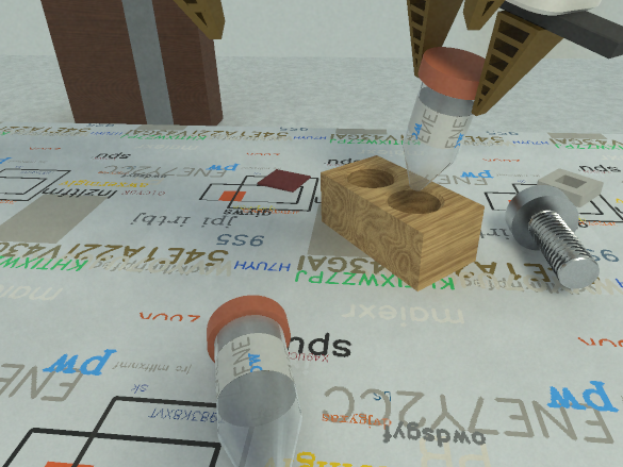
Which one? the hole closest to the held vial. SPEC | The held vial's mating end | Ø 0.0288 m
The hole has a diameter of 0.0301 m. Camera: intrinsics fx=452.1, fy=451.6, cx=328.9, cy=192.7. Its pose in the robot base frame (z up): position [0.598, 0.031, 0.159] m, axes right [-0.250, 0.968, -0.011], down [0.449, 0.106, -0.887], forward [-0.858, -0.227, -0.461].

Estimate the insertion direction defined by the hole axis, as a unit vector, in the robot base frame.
[0.00, 0.00, -1.00]
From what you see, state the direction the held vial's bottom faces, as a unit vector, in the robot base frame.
[-0.18, -0.21, -0.96]
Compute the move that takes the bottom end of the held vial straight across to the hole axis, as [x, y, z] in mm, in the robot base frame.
[0.0, -0.5, 0.0]
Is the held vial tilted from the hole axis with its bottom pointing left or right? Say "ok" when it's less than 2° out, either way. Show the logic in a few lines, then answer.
Bottom at (415, 186)
50 mm back along its center line: (443, 109)
If it were straight, that would be at (423, 99)
The difference has a component of 20.8 px right
At about 2.04 px/mm, that's 20.8 / 2.04 = 10.2 mm
Its tail end leans asin(10.2 / 50) = 12° that way, so its bottom points left
Answer: Left
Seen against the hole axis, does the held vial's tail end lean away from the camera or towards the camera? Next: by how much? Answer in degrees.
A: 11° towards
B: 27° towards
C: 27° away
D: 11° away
A
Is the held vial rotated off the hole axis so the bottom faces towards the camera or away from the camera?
Away
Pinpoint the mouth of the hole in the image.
(414, 198)
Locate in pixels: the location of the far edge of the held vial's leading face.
(416, 183)
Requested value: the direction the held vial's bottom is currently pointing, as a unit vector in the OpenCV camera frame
[-0.15, 0.75, 0.65]
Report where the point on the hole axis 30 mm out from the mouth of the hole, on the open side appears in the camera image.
(418, 150)
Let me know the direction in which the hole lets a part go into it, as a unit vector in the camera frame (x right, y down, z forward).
[0.01, 0.89, 0.46]
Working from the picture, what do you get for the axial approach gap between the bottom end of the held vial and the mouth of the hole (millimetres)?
7.7
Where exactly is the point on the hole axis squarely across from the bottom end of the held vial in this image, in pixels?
(415, 186)
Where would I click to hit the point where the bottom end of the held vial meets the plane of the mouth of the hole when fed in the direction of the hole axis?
(414, 199)
